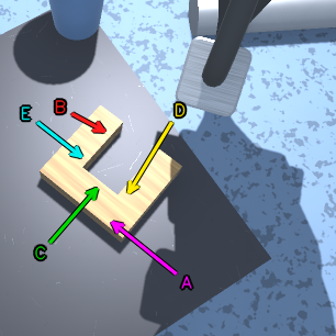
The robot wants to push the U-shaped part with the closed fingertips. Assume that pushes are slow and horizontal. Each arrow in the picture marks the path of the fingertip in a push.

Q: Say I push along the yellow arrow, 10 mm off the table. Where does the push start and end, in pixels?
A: From [171, 123] to [129, 191]

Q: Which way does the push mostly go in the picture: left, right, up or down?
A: down

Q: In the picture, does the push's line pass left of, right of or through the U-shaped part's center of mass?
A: Right of it

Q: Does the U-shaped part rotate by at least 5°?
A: Yes
